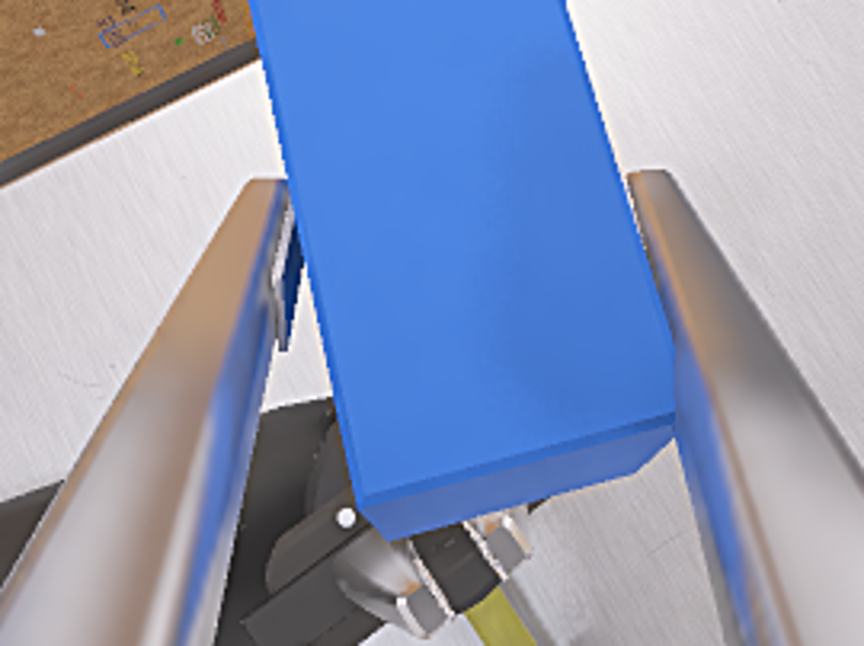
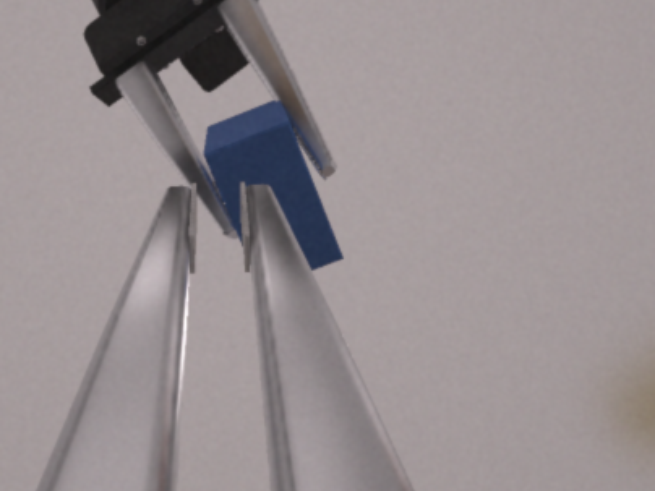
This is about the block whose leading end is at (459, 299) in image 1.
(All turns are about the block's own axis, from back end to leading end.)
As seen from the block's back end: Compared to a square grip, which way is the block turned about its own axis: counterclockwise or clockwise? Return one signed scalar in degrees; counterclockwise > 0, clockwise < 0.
13
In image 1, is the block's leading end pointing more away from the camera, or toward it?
away
